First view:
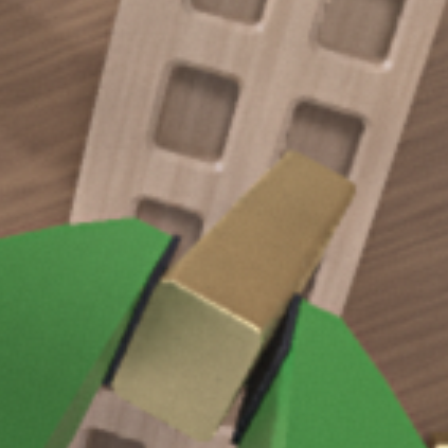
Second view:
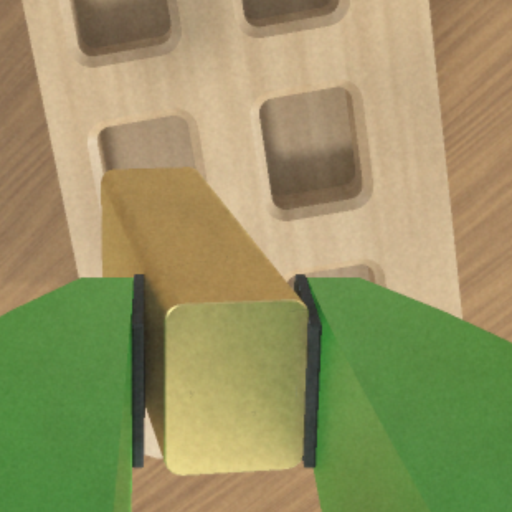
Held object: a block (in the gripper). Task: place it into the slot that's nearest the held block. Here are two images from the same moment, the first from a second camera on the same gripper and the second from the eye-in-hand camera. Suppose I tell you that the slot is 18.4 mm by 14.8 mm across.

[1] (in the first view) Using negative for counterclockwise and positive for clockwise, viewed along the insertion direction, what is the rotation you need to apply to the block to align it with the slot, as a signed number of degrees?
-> -10.0°

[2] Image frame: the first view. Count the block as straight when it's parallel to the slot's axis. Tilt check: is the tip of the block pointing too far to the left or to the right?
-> right

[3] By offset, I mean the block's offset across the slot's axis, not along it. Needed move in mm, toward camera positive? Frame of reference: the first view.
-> 0.8 mm
